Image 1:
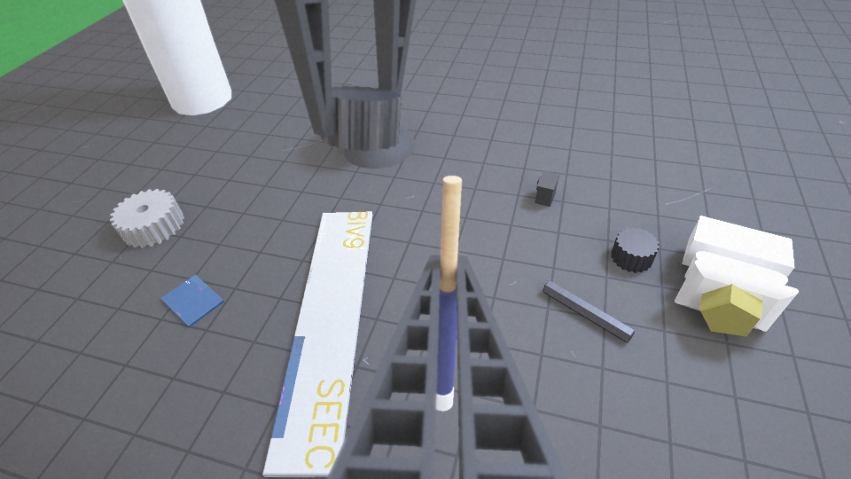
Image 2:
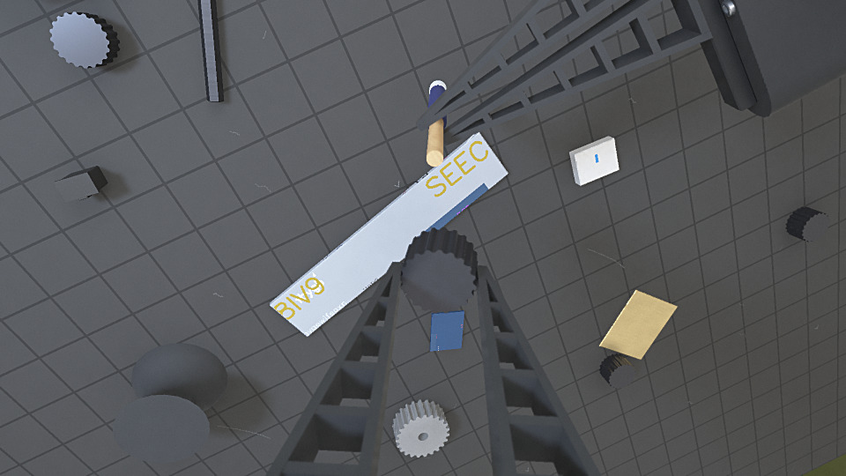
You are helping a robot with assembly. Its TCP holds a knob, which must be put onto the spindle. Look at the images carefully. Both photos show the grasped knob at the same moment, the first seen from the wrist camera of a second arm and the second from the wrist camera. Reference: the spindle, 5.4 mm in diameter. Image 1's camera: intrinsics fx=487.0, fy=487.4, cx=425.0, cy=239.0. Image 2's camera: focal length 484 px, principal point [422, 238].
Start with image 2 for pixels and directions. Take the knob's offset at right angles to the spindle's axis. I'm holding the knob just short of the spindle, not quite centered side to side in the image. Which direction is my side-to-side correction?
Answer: Leftward.
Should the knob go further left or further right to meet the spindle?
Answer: left
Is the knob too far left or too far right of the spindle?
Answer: right
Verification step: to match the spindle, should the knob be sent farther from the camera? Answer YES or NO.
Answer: NO
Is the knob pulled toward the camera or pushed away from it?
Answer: pushed
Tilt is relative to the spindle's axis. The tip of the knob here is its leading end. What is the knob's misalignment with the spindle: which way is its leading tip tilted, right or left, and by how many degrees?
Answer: Right, 6 degrees
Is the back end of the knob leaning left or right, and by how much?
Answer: Left, 6°
